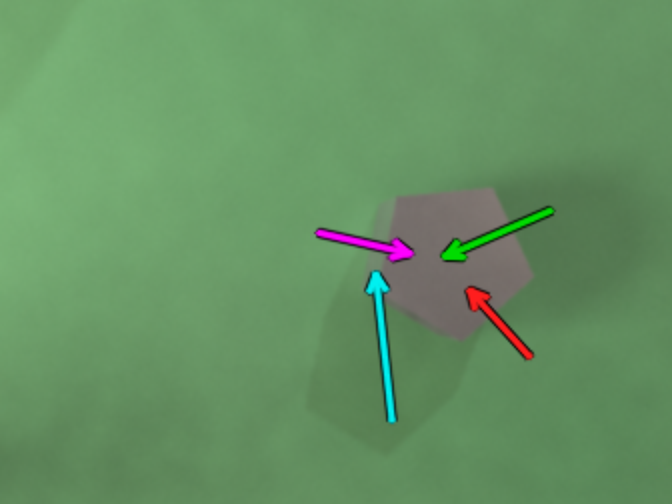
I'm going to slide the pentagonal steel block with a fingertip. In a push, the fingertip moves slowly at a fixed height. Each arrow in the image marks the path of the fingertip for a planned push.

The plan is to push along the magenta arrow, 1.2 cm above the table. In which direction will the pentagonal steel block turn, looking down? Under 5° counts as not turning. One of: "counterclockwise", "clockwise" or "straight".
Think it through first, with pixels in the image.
The push goes from [319, 232] to [409, 253].
In the image, it goes mostly right.
The center of mass is at [440, 259].
The push's line passes through the center of mass.
Pushing right, through the center of mass, slides it with almost no turn.
Answer: straight
